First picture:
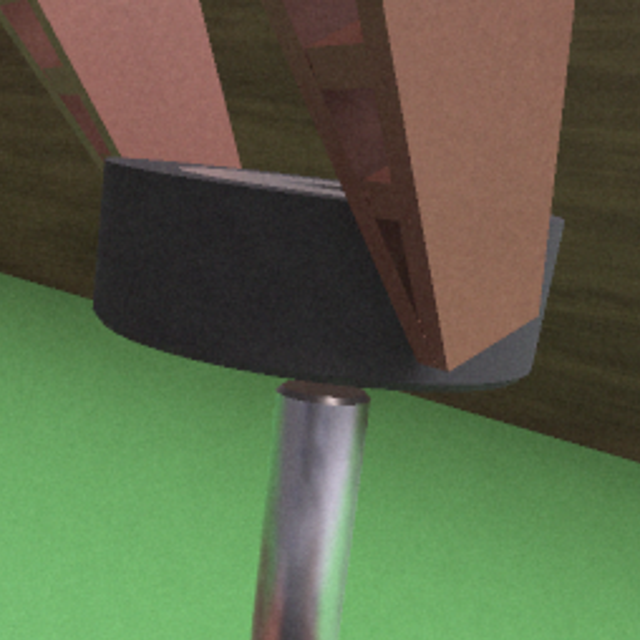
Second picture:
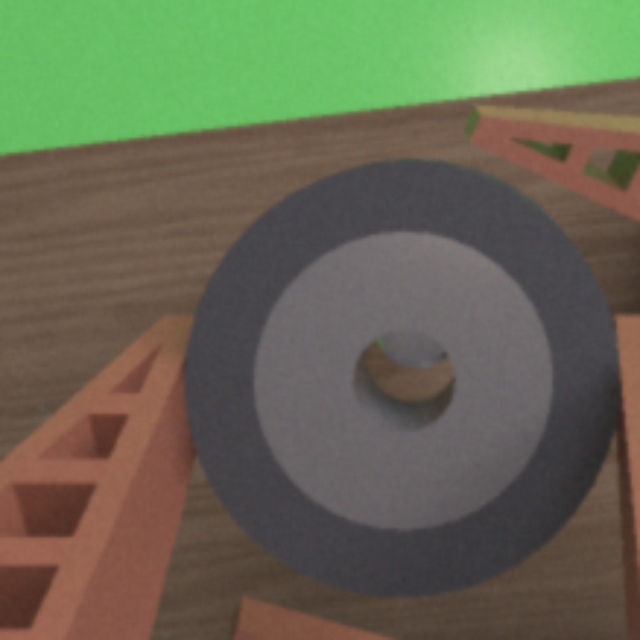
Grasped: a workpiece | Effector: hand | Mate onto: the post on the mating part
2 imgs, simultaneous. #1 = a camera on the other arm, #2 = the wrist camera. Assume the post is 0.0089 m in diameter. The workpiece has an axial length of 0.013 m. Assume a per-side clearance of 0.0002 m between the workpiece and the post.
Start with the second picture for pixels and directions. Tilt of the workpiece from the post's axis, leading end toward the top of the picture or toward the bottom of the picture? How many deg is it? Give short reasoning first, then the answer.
Leading end at (412, 355)
10 mm back along its center line: (406, 374)
If it were straight, that would be at (403, 377)
The difference has a component of 3.4 px toward the top of the picture
At about 10.67 px/mm, that's 3.4 / 10.67 = 0.3 mm
Its back end leans asin(0.3 / 10) = 2° that way, so its leading end points toward the bottom of the picture
So: 2° down
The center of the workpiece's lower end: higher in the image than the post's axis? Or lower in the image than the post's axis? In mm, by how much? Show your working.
Leading end at (412, 355), post at (416, 326)
Gap along the axis ≈ 4.3 mm
Pushed straight on, it lands at (415, 346)
Its miss has a component of 20.1 px toward the bottom of the picture
Scale that way ≈ 9.58 px/mm
Offset = 20.1 / 9.58 = 2.1 mm
So: 2.1 mm lower
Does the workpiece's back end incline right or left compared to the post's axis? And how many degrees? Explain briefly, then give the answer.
Leading end at (412, 355)
10 mm back along its center line: (406, 374)
If it were straight, that would be at (403, 377)
The difference has a component of 2.3 px right
At about 10.77 px/mm, that's 2.3 / 10.77 = 0.2 mm
Its back end leans asin(0.2 / 10) = 1° that way, so its leading end points left
So: 1° right
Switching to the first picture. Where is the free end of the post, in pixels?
(324, 388)
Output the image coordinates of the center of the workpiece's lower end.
(309, 341)
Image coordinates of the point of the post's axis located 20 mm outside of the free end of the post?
(351, 159)
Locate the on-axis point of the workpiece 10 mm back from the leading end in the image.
(326, 226)
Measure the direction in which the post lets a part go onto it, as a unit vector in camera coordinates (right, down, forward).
[-0.08, 0.92, 0.37]
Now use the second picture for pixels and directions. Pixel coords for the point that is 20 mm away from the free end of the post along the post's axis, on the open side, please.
(399, 368)
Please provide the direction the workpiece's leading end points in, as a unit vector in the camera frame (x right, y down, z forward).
[-0.04, -0.03, 1.00]
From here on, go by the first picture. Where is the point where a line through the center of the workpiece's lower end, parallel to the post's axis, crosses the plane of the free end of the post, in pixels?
(303, 388)
